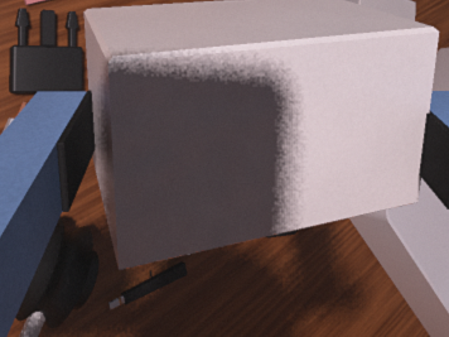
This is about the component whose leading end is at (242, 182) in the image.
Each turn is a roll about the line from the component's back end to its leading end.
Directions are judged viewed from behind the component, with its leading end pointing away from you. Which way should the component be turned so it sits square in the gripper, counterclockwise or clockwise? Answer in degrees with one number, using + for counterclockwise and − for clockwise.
-17.7

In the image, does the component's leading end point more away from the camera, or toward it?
Away

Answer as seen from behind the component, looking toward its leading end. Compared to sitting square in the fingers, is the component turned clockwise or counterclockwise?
Counterclockwise

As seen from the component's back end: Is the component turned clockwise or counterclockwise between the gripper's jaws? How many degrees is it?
17.7° counterclockwise

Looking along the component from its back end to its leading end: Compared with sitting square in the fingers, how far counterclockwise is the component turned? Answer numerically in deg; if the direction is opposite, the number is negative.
17.7
